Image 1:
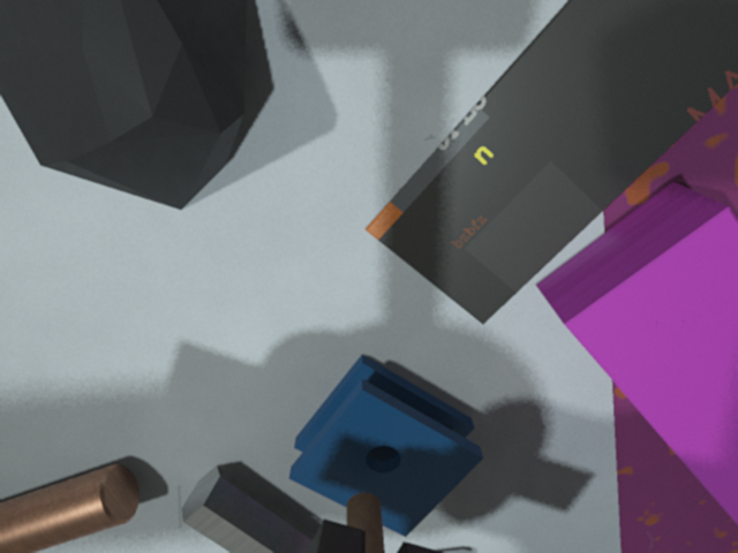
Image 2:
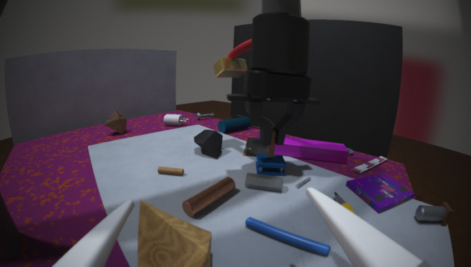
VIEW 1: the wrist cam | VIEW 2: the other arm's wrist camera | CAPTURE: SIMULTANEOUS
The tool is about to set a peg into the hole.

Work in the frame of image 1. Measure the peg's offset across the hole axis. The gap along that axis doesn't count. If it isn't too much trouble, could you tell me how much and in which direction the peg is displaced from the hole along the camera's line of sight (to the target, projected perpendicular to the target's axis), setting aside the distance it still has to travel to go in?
7.7 mm away from the camera
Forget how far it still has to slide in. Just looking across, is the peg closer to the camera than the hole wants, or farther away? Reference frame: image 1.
farther away
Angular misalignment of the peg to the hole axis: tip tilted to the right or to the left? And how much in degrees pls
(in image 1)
Left, 1.6°
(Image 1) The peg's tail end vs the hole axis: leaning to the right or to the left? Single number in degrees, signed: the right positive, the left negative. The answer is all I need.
1.6
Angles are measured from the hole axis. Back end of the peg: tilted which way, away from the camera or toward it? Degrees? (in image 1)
Toward the camera, 3.8°
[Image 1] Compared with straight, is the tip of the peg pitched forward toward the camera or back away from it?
The tip is pitched back away from the camera.
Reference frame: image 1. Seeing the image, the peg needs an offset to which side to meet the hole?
The right
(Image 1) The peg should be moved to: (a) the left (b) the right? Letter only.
b
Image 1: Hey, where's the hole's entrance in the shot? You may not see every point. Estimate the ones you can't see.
(383, 459)
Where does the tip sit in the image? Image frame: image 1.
(363, 505)
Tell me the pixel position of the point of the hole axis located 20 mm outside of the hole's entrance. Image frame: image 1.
(386, 521)
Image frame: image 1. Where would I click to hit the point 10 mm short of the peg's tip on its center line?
(365, 536)
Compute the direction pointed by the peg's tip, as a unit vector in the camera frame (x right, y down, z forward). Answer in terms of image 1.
[-0.04, -0.34, 0.94]
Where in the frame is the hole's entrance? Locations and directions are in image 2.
(269, 158)
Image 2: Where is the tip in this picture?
(270, 156)
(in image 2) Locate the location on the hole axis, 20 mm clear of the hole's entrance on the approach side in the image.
(270, 145)
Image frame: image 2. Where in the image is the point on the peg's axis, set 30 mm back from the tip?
(272, 134)
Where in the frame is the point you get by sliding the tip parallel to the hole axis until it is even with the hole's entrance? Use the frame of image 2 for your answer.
(270, 161)
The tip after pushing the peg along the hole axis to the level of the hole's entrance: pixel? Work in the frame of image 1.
(363, 482)
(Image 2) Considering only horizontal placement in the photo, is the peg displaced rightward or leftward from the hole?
It's displaced rightward.
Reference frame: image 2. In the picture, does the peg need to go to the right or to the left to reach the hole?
It needs to go to the left.
